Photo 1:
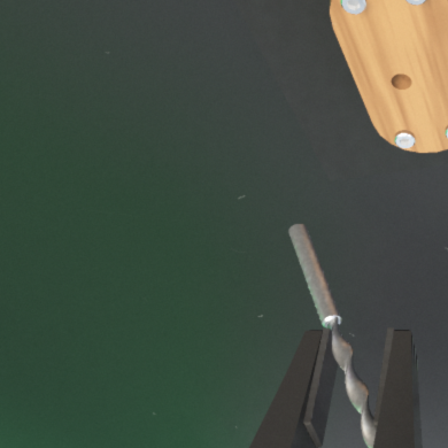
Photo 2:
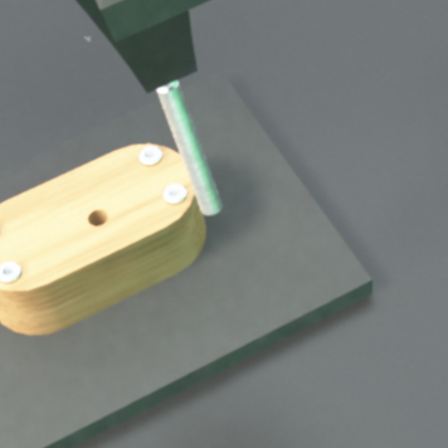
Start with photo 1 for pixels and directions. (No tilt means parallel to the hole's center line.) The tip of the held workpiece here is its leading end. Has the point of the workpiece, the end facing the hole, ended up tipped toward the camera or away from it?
Away from it
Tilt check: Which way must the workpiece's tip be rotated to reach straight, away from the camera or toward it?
The tip must be rotated 8° toward the camera.
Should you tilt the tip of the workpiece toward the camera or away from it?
toward
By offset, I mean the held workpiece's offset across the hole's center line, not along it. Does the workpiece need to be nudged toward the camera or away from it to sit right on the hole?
Toward it
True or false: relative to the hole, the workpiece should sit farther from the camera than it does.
False
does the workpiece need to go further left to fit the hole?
no
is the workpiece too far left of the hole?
yes
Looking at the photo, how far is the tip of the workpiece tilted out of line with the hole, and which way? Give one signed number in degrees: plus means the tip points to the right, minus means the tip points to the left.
-18°
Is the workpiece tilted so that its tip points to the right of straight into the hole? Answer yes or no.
no
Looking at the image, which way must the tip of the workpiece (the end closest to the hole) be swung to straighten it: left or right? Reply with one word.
right
